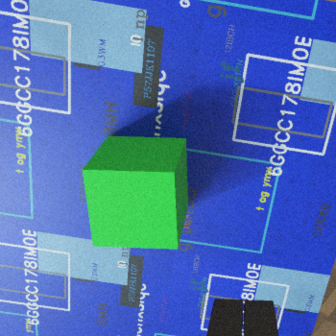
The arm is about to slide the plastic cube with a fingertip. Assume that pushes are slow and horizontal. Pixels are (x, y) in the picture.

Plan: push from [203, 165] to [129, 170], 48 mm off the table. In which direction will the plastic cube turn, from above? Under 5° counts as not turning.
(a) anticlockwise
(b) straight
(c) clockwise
a
